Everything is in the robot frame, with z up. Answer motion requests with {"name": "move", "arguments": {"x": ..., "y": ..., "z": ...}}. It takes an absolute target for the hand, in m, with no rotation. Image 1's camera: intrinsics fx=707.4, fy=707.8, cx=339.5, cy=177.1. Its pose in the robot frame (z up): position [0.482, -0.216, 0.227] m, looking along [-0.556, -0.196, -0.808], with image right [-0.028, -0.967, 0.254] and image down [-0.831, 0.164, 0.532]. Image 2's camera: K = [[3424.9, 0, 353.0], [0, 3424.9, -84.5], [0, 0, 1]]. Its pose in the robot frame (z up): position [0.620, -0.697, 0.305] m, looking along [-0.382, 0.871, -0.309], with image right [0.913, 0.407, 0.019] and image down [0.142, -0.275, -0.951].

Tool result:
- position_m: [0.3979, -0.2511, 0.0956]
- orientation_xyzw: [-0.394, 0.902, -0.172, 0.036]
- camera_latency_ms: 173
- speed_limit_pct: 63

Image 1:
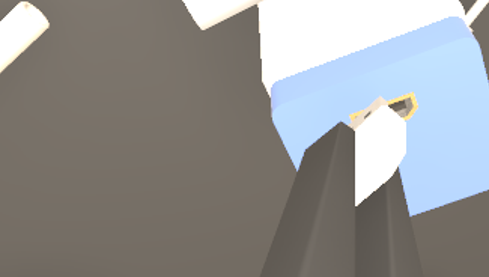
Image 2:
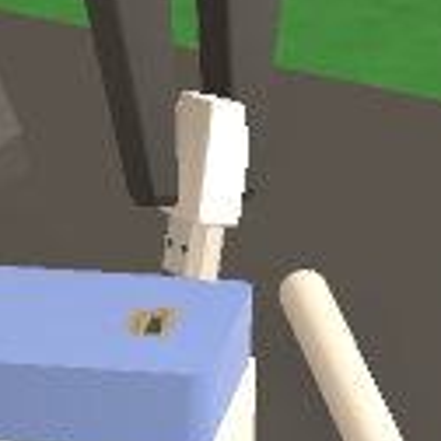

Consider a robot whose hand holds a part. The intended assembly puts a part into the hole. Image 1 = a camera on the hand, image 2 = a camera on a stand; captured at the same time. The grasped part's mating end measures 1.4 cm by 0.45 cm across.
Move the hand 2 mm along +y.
{"name": "move", "arguments": {"x": 0.3979, "y": -0.2491, "z": 0.0956}}
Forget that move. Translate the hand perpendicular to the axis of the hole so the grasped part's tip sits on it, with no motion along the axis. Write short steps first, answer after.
Now at [0.3979, -0.2511, 0.0956]
Move by [-0.0031, -0.0056, 0.0007]
x: 0.3979 - 0.0031 = 0.3948
y: -0.2511 - 0.0056 = -0.2567
z: 0.0956 + 0.0007 = 0.0963
Final answer: {"name": "move", "arguments": {"x": 0.3948, "y": -0.2567, "z": 0.0963}}
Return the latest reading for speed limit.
63%
